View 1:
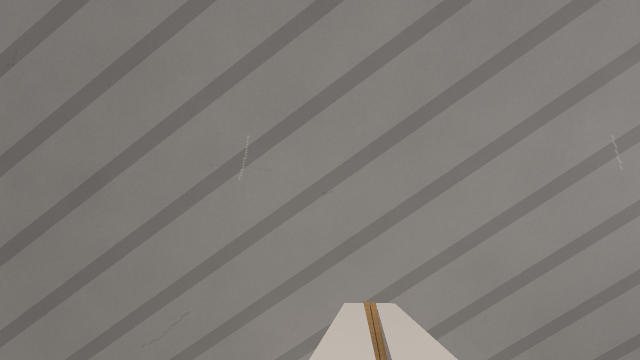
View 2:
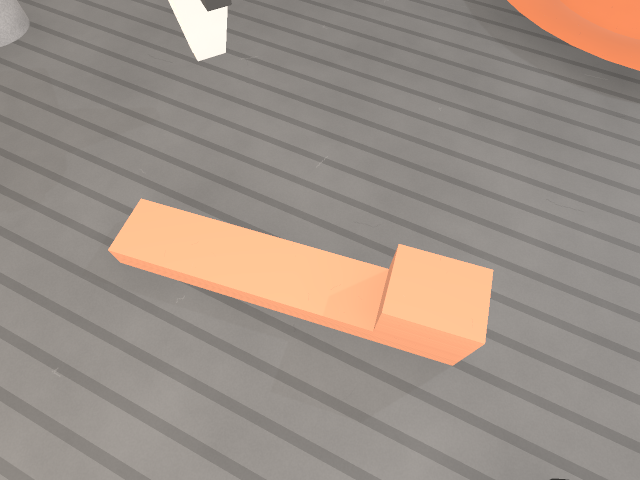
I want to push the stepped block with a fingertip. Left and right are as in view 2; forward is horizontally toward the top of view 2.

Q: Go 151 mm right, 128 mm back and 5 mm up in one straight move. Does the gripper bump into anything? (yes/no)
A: no
